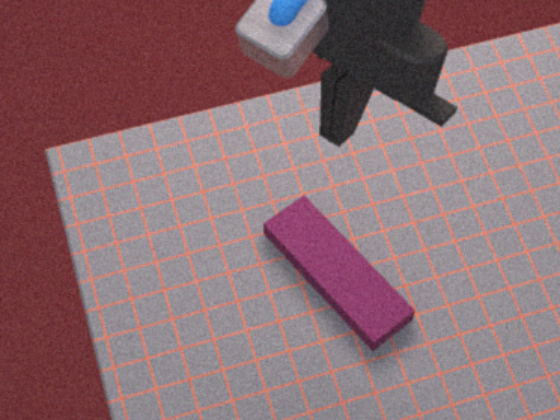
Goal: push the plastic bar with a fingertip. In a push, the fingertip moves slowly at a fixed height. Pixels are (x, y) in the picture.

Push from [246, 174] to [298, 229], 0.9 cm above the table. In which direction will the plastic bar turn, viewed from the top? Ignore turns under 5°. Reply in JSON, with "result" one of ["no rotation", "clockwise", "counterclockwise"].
{"result": "no rotation"}
